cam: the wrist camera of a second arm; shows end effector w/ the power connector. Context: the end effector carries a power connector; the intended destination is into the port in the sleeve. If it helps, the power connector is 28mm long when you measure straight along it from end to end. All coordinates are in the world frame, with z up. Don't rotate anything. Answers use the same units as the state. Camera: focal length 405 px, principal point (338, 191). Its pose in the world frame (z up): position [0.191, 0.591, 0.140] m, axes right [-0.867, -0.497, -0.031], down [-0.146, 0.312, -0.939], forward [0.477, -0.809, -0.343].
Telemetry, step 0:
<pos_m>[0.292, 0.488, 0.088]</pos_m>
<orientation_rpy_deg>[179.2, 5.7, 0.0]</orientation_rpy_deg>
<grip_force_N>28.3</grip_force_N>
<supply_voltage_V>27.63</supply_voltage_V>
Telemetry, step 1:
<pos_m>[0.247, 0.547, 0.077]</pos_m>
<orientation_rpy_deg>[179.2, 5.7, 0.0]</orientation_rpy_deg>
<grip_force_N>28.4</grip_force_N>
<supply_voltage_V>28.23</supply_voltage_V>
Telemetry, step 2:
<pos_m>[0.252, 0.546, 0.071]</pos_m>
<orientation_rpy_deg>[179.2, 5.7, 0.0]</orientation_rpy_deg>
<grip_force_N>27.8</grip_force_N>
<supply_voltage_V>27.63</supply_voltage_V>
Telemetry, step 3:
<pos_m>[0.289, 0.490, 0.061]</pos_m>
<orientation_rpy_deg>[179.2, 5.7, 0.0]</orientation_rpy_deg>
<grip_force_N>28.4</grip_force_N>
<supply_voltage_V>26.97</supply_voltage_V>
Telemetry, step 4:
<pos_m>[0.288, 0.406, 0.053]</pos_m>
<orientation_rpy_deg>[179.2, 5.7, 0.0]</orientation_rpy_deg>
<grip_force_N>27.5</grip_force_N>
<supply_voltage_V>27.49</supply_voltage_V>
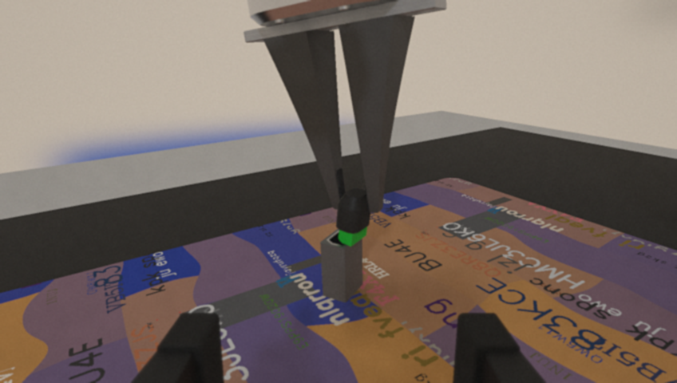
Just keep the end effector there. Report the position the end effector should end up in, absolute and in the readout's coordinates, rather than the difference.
[0.288, 0.406, 0.053]

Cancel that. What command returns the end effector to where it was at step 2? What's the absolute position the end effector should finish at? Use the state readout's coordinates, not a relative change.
[0.252, 0.546, 0.071]
